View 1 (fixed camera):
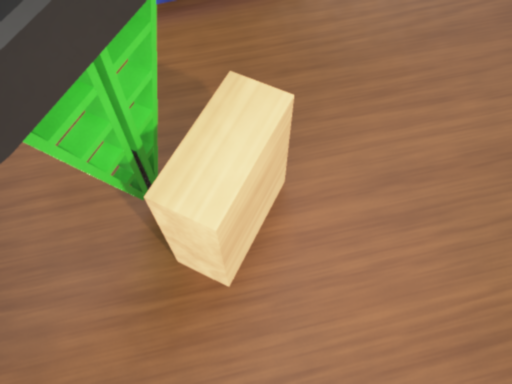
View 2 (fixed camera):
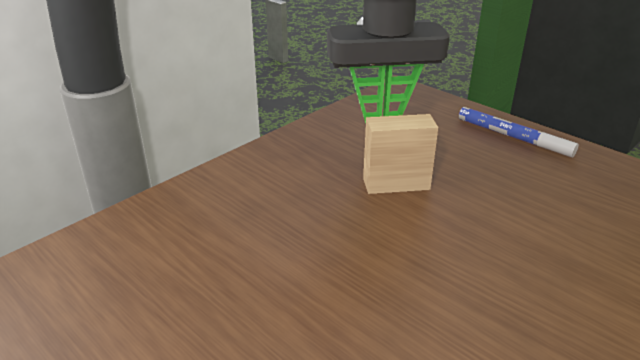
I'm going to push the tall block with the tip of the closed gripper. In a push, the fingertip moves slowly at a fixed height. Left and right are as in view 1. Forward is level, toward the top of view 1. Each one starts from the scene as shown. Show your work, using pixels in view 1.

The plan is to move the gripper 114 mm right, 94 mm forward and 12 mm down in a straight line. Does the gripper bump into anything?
Path of the gripper's tip: (146, 187) to (349, 62)
Height above the table: 15 mm to 2 mm
After 60 mm, a finger hits the tall block at (230, 70).
Answer: Yes

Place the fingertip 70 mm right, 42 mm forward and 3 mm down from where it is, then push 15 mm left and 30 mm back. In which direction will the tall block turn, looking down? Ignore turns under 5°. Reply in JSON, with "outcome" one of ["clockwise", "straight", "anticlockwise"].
Center of mass: (229, 187)
Path: (282, 121) to (255, 169)
The line of the push goes through the center of mass.
That leaves almost no lever to turn it.
Answer: {"outcome": "straight"}
